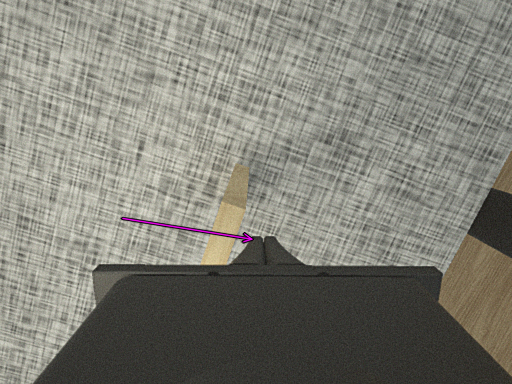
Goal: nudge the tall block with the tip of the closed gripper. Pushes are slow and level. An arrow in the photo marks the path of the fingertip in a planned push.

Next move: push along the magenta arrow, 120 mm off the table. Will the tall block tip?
Yes
